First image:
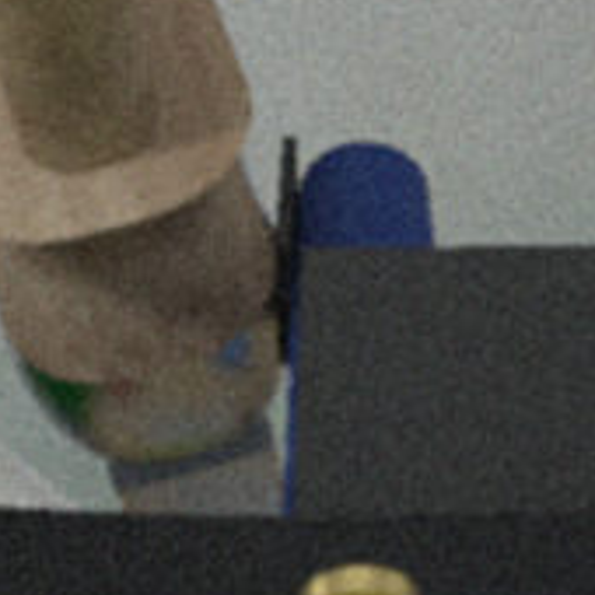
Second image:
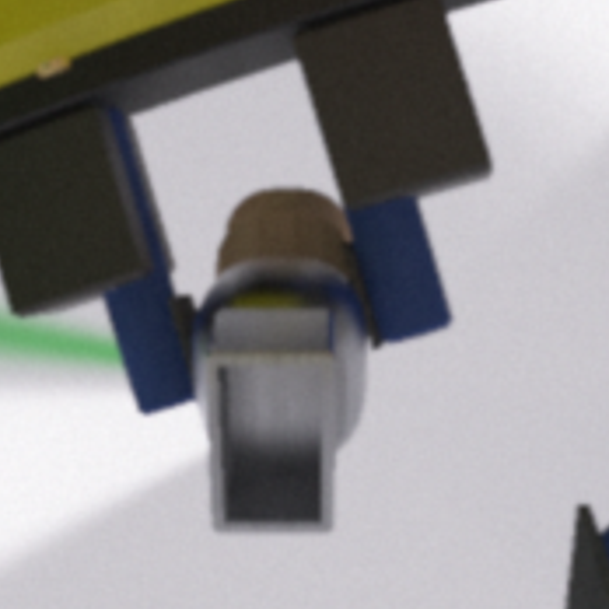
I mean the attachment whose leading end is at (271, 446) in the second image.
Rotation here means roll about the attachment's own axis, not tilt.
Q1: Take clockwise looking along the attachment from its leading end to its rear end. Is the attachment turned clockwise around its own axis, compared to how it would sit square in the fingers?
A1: yes
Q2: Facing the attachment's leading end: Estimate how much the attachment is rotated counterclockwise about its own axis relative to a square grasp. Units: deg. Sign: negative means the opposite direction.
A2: -18.5
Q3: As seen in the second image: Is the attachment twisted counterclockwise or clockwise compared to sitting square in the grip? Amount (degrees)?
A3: 18.5 degrees clockwise
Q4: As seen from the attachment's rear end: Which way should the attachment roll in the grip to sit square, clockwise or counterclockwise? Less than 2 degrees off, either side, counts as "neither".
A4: clockwise
